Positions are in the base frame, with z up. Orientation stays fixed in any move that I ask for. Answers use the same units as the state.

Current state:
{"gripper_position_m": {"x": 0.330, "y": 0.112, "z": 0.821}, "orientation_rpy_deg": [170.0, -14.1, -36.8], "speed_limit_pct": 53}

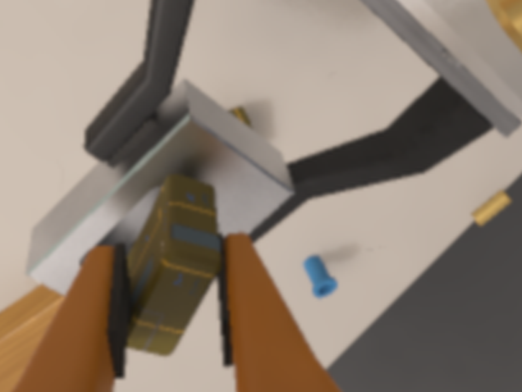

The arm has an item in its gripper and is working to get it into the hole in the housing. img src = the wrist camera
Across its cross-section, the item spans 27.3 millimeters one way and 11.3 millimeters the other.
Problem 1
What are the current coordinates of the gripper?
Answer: {"x": 0.330, "y": 0.112, "z": 0.821}
